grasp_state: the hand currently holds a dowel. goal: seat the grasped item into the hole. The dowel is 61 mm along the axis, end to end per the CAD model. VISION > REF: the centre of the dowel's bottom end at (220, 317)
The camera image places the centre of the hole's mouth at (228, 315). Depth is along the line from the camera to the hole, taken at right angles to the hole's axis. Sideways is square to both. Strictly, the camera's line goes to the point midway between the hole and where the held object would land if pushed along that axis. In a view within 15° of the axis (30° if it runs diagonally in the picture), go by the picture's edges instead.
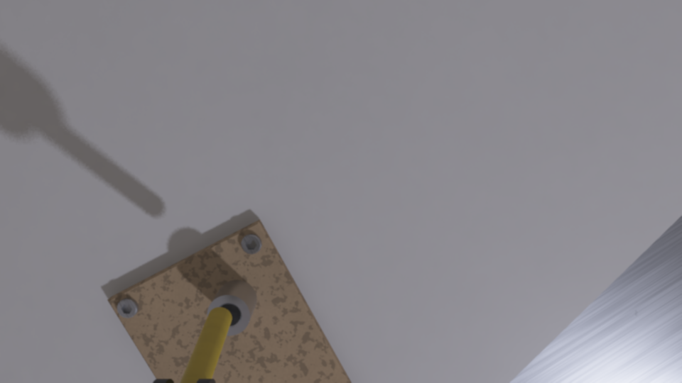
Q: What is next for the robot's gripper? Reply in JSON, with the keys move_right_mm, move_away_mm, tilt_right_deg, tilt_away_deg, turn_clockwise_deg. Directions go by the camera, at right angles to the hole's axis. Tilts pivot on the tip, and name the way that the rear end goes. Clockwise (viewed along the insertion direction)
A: {"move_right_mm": 2.0, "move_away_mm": 3.4, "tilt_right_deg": -4, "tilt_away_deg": -8, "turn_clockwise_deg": 0}
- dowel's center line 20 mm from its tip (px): (205, 356)
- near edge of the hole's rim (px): (233, 305)
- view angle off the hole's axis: 23.5°
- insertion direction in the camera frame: [0.00, -0.17, 0.99]
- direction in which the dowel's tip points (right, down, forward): [0.00, -0.32, 0.95]
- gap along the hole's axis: 11.8 mm
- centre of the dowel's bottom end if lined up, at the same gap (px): (221, 330)
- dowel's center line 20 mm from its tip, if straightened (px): (204, 345)
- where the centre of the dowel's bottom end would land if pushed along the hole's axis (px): (227, 303)
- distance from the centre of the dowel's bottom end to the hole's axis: 3.9 mm
